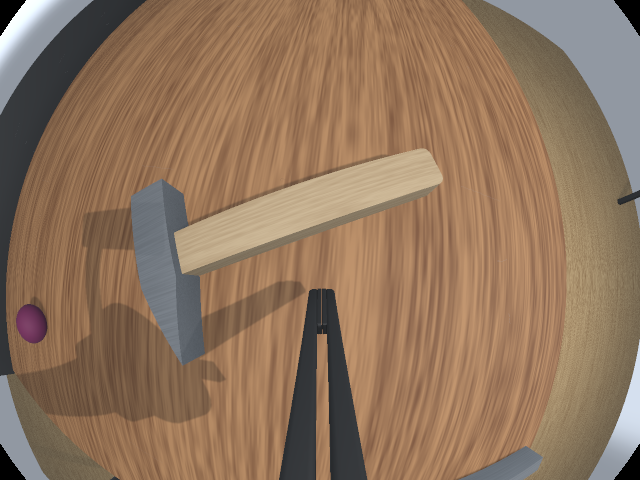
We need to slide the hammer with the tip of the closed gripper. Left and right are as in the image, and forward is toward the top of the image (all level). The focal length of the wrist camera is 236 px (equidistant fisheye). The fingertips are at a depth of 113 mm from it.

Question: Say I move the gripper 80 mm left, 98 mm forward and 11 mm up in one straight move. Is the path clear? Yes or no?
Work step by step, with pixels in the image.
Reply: Path of the gripper's tip: (321, 293) to (193, 124)
Height above the table: 16 mm to 27 mm
After 31 mm, a finger hits the hammer at (270, 240).
Answer: No
